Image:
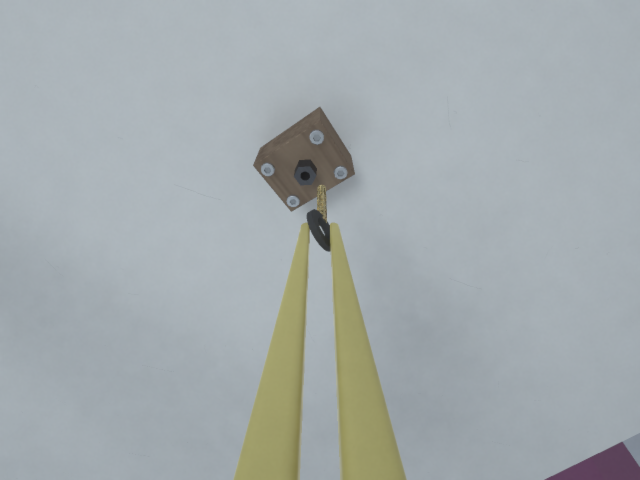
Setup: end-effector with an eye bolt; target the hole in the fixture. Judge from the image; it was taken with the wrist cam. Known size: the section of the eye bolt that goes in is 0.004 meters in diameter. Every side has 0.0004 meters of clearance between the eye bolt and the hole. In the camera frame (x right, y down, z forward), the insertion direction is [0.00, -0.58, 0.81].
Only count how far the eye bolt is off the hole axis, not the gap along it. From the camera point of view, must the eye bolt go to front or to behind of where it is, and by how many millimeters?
To behind, 2 mm
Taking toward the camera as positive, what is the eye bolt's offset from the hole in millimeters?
2 mm
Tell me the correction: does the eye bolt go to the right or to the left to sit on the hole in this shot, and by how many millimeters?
To the left, 8 millimeters
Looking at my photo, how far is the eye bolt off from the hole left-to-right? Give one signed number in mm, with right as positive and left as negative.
+8 mm
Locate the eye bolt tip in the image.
(321, 188)
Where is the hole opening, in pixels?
(305, 176)
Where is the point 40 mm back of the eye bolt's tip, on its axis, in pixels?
(322, 241)
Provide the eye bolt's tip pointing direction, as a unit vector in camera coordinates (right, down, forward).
[0.00, -0.58, 0.81]
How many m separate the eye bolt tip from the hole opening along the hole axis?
0.017 m
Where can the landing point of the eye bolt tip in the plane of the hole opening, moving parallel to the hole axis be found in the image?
(321, 172)
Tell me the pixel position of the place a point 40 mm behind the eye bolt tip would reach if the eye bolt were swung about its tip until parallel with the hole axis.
(322, 241)
